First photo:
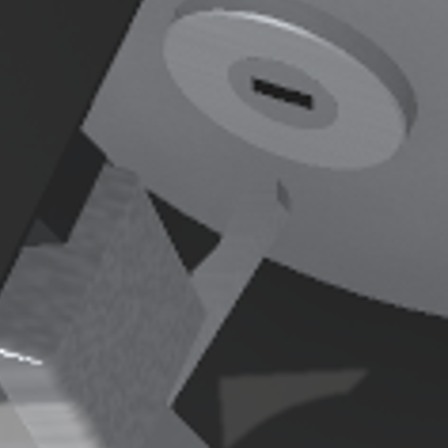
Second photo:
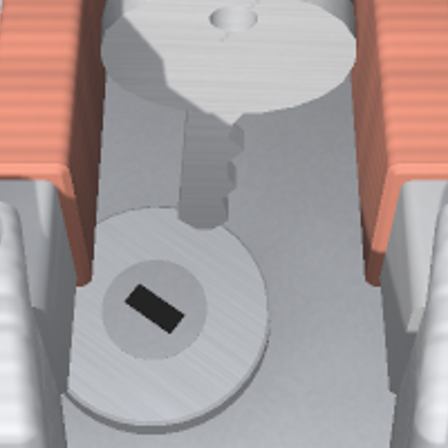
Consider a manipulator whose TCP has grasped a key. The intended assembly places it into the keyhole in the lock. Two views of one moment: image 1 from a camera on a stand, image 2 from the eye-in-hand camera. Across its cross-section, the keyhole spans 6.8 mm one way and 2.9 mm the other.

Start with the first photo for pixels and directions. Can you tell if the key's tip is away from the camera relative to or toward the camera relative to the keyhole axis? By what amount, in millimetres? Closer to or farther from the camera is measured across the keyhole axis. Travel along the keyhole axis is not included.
Away, 10 mm

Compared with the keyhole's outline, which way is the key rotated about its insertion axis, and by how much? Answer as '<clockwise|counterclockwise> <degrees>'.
counterclockwise 36

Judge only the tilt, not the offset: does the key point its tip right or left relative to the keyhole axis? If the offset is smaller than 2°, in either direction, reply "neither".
Right

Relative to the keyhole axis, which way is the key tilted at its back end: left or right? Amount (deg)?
Left, 7°
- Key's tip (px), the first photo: (276, 185)
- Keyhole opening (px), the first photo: (282, 93)
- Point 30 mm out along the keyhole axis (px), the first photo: (170, 336)
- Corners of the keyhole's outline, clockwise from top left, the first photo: (251, 76), (312, 95), (314, 110), (252, 91)
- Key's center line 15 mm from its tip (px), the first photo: (206, 296)
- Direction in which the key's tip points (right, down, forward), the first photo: [0.47, -0.71, 0.52]
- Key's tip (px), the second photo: (204, 219)
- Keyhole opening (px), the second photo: (154, 308)
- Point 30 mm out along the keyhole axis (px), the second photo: (139, 183)
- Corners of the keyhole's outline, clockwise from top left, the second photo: (139, 283), (185, 315), (170, 334), (123, 302)
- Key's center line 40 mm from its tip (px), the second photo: (226, 55)
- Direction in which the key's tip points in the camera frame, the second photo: [-0.07, 0.51, 0.86]
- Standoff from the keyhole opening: 5 mm
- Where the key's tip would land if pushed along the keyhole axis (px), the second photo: (204, 237)
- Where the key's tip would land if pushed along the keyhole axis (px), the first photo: (293, 148)

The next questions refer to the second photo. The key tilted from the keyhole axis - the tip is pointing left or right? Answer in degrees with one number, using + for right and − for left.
-3

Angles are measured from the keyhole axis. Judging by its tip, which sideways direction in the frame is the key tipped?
Left
